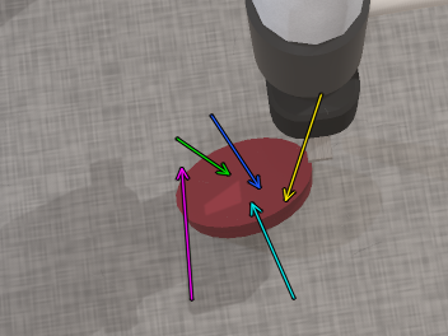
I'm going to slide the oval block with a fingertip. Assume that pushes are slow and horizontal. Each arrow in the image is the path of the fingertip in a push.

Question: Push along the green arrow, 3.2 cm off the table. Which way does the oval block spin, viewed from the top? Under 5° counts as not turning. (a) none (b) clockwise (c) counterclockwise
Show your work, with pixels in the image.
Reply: The push goes from [177, 138] to [228, 174].
In the image, it goes mostly right.
The center of mass is at [246, 189]. Projected to the push's height, it's at [245, 185].
The push's line passes through the center of mass.
Pushing right, through the center of mass, slides it with almost no turn.
Answer: a
